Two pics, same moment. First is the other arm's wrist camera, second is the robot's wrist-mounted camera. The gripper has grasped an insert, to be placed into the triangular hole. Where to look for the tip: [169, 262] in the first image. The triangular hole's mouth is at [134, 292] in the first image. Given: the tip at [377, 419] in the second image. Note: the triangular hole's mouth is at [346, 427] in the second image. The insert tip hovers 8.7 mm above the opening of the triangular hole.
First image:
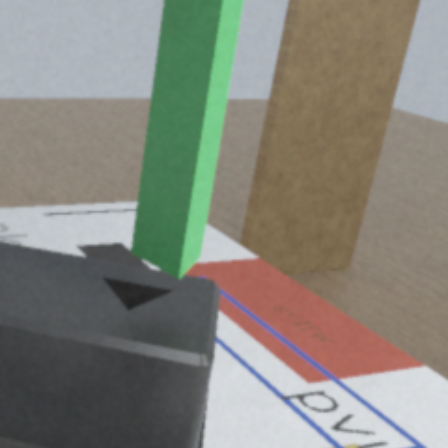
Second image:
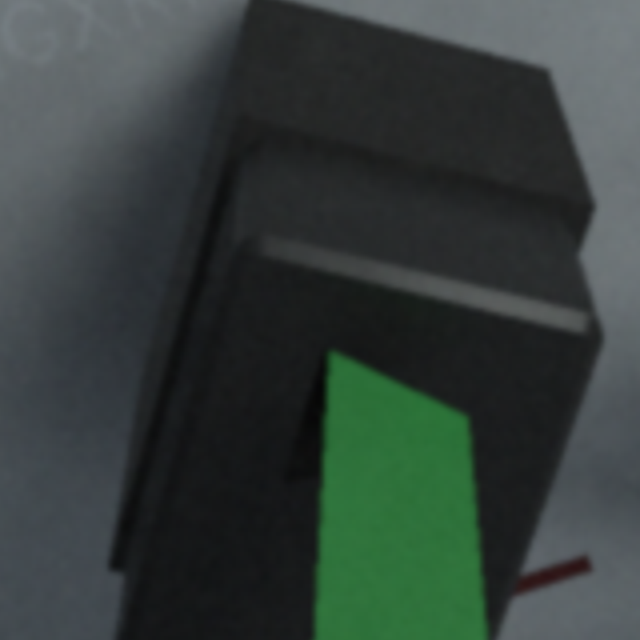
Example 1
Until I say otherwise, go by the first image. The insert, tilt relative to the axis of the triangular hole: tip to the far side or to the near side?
Near side

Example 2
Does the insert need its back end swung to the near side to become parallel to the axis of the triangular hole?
Yes

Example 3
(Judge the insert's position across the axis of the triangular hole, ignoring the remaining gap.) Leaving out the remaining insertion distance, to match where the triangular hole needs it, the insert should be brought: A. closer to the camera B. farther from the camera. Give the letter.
B

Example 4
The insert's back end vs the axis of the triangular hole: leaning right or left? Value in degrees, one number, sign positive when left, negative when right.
0

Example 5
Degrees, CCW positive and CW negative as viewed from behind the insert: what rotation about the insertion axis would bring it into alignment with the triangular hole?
-17°

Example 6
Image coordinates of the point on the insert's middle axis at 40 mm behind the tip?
[199, 68]

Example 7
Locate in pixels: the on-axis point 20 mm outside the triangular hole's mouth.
[147, 205]

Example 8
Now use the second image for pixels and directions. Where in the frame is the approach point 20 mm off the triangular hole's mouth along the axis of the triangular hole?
[349, 537]

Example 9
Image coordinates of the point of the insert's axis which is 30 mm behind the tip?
[376, 603]

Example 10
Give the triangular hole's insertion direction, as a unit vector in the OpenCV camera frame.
[-0.07, -0.31, 0.95]

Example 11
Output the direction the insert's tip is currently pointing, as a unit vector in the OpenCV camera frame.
[-0.04, -0.31, 0.95]

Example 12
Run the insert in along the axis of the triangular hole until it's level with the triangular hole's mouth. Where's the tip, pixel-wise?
[374, 376]

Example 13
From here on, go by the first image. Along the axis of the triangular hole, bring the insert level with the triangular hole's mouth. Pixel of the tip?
[163, 300]

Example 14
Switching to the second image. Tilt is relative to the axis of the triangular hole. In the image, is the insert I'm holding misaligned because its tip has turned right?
Yes

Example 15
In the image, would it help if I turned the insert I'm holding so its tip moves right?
No
